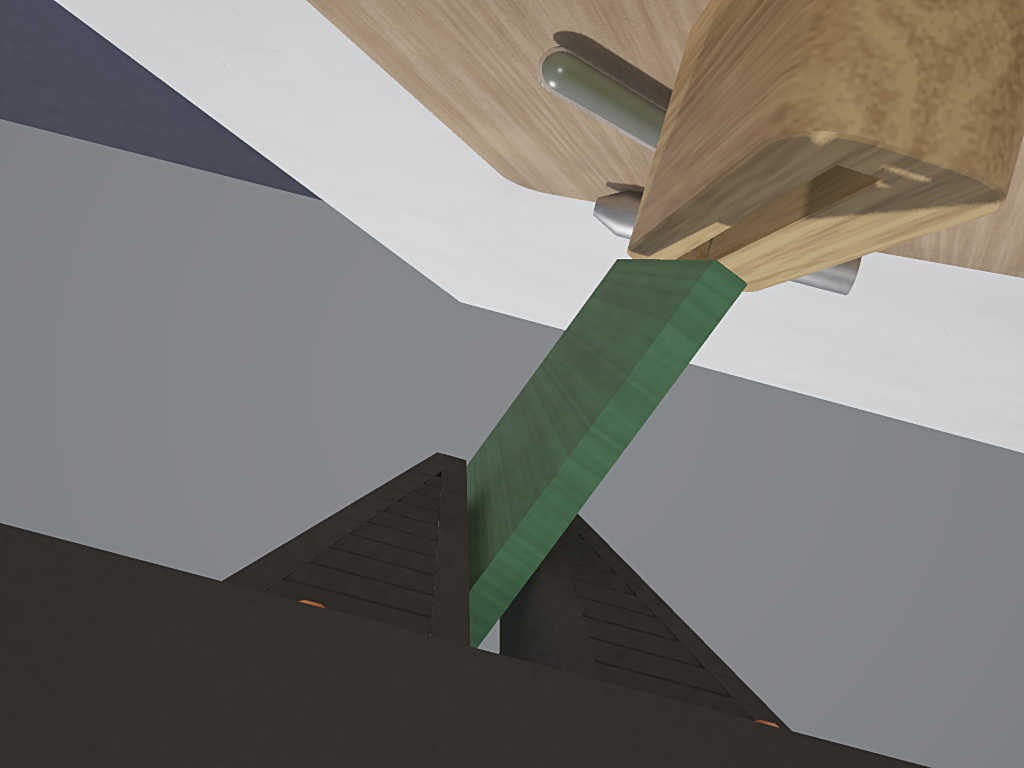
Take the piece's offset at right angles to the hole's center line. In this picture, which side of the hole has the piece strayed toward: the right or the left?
It has strayed toward the left.
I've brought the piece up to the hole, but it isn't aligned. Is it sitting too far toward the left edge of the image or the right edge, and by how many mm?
The left edge, 9.6 mm
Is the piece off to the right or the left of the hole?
It's off to the left.
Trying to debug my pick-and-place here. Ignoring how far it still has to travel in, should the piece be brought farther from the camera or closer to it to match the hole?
Closer
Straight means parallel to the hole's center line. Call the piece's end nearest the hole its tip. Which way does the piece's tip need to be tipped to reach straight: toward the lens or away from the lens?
Away from the lens, by 4°.
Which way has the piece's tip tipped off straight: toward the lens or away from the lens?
Toward the lens, by 4°.
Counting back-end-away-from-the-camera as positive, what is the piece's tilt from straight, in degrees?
4 degrees
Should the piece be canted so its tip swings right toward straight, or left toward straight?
Left
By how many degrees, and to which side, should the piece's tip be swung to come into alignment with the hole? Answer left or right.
21 degrees, left
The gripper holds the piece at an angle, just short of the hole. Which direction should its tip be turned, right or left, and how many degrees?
Left, 21 degrees
